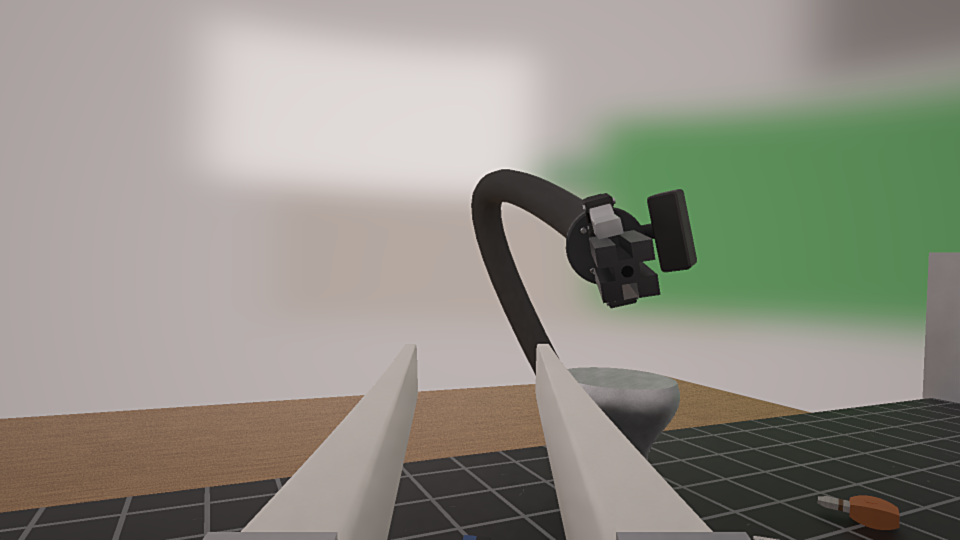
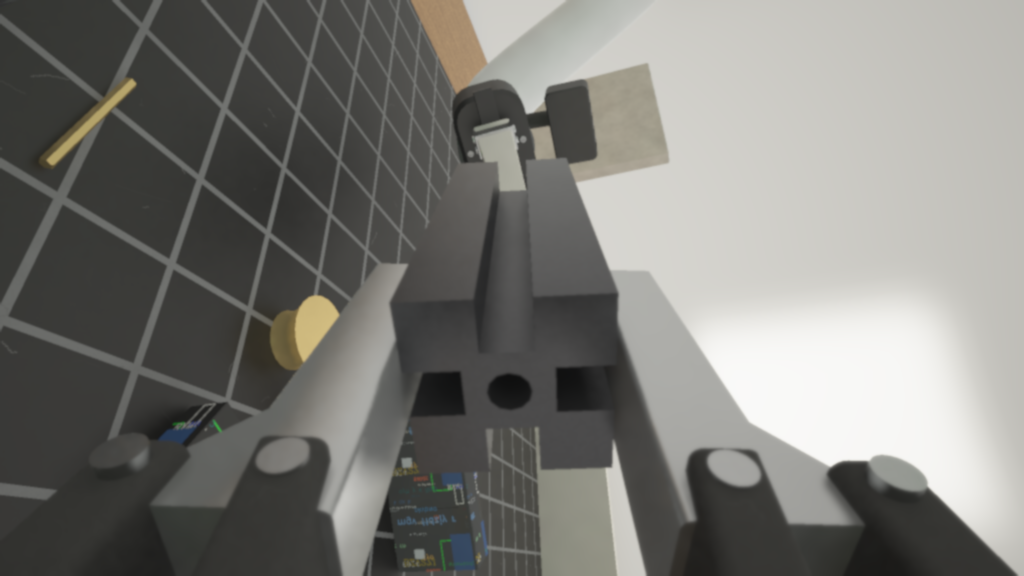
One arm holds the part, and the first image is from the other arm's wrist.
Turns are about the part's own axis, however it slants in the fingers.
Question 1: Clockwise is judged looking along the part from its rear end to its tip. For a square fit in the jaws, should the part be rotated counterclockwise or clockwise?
Clockwise
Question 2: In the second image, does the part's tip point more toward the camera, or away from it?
Away
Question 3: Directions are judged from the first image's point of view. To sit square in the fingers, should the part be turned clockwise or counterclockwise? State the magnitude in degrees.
Counterclockwise, 4.6°
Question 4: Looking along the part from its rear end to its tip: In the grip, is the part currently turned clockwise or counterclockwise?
Counterclockwise
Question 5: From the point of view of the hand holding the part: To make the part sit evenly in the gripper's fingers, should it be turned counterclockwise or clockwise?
Clockwise
